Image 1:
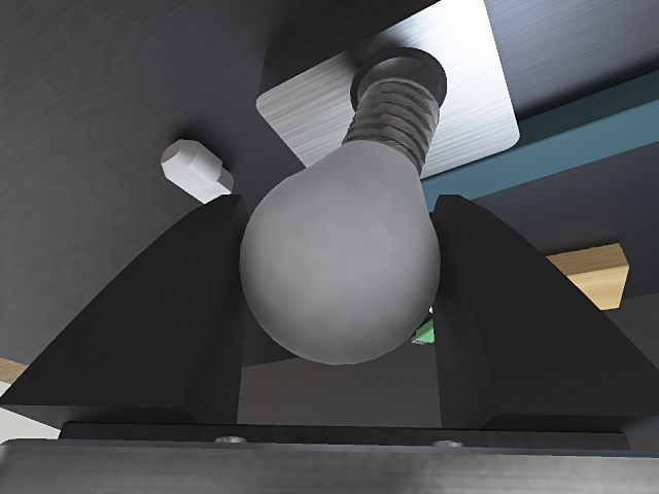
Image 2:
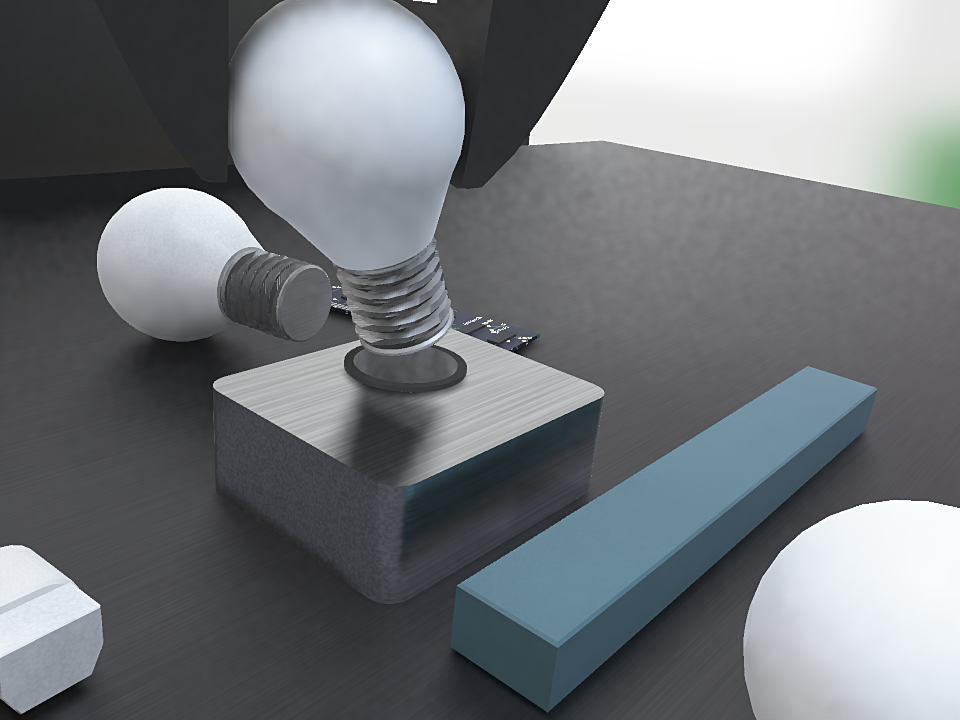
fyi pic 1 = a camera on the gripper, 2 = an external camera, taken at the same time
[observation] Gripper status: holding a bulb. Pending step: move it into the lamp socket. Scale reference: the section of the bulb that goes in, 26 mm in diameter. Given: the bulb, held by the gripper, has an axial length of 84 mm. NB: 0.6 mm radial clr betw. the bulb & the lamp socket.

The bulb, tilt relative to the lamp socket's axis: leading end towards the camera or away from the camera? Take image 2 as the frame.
Away

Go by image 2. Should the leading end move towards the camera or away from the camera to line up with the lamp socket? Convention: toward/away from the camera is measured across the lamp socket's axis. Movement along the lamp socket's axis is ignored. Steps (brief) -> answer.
Image 2: leading end at (406, 328), lamp socket at (406, 362)
Image 1: leading end at (401, 107), lamp socket at (398, 94)
Let g be the gap along the axis, d the offset away from image 2's camera, and s the offset to the right in image 2
s ≈ -0.4 mm
In image 2 it looks 8.7 mm out along the axis: 0.93 g + 0.38 d = 8.7
In image 1 it looks 4.0 mm out along the axis: 0.61 g - 0.7 d + 0.38 s = 4.0
Solving: g = 8.7 mm, d = 1.6 mm
Answer: Towards
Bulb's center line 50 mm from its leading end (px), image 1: (348, 239)
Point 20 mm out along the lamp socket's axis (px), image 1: (403, 135)
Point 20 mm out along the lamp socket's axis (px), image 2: (410, 289)
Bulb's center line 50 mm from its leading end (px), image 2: (355, 149)
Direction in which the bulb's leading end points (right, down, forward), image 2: [0.18, 0.79, 0.59]
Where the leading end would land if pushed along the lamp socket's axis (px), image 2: (404, 359)
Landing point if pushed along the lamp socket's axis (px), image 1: (399, 90)
